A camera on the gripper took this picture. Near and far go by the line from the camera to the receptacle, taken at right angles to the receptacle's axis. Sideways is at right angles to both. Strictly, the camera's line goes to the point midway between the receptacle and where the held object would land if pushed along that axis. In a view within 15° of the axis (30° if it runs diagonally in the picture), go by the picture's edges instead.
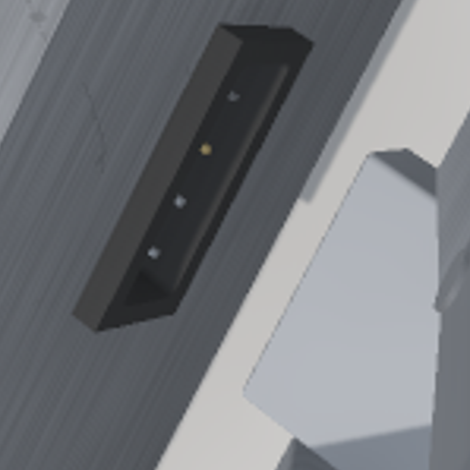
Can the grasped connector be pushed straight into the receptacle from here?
Yes. It's lined up and straight, so slide it straight in.

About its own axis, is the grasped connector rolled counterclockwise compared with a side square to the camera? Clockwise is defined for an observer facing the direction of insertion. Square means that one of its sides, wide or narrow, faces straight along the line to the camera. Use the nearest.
yes

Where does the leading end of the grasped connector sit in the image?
[323, 270]

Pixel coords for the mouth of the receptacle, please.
[206, 185]

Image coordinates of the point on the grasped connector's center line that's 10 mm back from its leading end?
[405, 330]

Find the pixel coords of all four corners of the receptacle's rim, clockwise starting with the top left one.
[244, 64], [291, 64], [171, 296], [120, 308]

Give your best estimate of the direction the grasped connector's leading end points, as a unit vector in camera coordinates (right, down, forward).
[-0.78, -0.50, 0.38]

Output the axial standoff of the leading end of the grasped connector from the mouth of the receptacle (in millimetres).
15 mm

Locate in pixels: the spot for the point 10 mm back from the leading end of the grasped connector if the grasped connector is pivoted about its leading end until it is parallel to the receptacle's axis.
[405, 330]

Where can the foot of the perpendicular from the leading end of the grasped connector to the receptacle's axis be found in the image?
[323, 270]

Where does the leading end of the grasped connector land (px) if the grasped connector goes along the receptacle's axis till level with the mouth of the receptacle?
[206, 185]
